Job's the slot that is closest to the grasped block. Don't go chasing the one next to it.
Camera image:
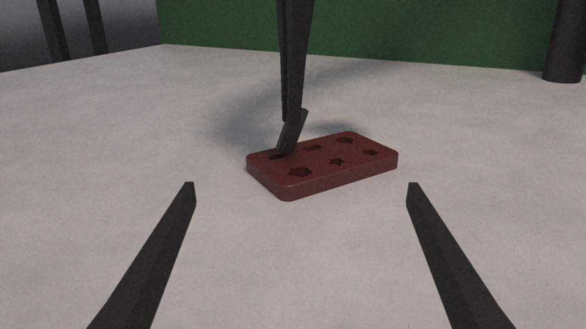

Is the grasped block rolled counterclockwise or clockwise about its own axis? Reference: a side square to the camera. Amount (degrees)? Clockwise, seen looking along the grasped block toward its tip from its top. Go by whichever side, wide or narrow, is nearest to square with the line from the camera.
Counterclockwise, 31°

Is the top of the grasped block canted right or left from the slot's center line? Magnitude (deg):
Right, 20°

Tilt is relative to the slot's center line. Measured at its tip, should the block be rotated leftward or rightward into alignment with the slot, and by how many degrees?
Rightward, 20°

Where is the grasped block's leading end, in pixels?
[284, 151]

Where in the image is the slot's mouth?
[277, 156]

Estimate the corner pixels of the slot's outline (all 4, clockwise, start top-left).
[266, 157], [284, 152], [289, 155], [270, 160]

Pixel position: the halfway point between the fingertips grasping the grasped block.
[290, 123]

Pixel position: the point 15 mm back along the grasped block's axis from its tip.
[290, 134]

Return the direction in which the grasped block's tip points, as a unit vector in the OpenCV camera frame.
[-0.33, 0.86, 0.39]

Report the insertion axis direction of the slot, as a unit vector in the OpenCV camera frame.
[0.02, 0.91, 0.41]

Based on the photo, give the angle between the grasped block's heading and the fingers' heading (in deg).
18°

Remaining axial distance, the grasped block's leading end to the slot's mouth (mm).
3.7 mm

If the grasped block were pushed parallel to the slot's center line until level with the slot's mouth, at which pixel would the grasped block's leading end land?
[284, 155]

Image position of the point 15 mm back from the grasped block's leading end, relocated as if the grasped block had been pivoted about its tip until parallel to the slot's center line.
[283, 133]
